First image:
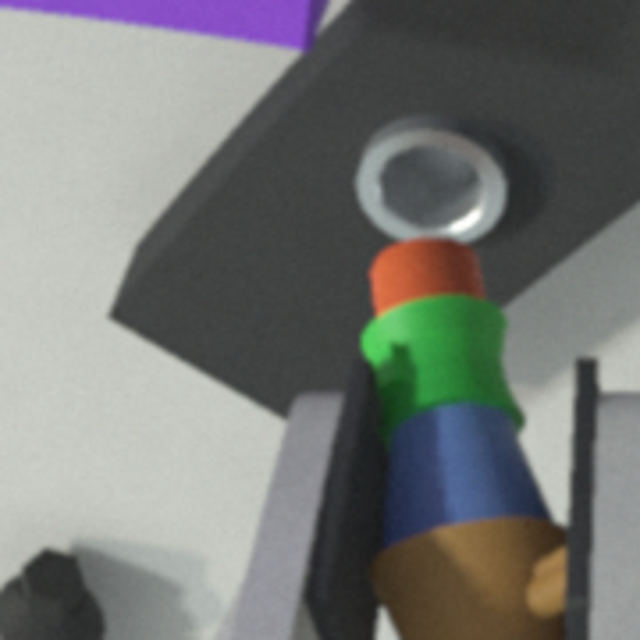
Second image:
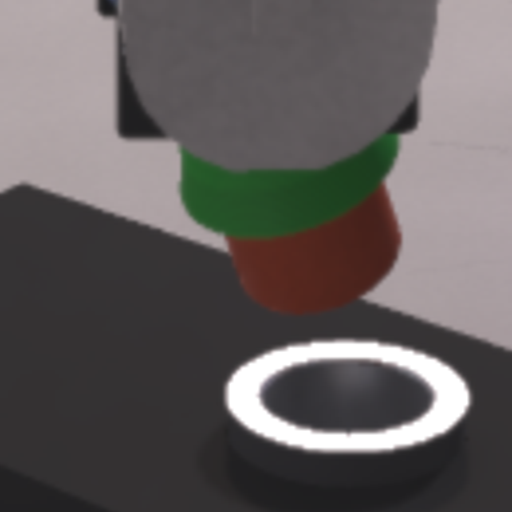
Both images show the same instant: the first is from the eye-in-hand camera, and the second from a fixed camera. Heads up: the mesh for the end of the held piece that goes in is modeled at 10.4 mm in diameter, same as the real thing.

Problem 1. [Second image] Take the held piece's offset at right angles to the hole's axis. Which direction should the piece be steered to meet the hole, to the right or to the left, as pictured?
It should be steered to the right.
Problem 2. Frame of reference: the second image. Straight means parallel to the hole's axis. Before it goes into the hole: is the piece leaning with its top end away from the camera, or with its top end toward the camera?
toward
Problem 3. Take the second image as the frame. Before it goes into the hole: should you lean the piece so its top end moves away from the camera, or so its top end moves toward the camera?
away
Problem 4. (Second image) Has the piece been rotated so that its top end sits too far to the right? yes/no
no
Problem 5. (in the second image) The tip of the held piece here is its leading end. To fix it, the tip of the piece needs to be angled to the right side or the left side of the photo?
It needs to be angled to the left side.
